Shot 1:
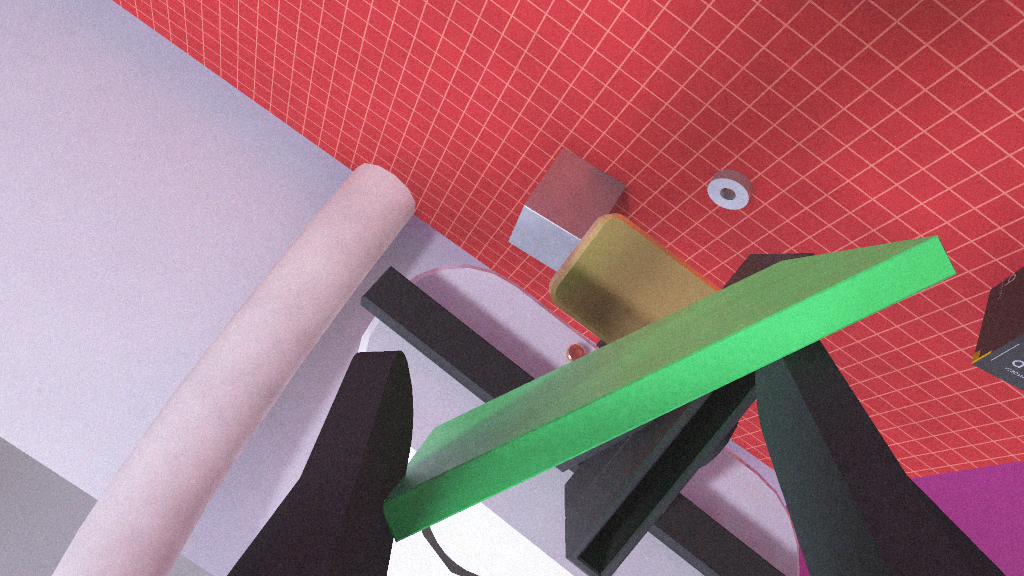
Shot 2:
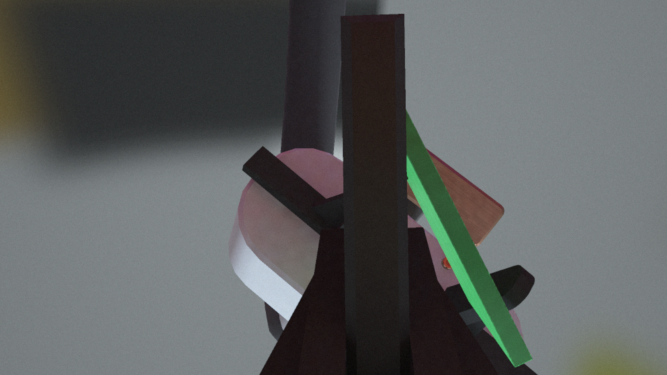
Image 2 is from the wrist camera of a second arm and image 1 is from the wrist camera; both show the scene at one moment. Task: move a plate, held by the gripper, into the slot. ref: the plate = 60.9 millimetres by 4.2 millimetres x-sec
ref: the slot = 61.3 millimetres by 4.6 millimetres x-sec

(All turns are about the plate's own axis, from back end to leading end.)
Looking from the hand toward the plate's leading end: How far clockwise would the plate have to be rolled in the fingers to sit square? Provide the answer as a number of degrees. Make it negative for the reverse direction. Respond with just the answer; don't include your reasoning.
23
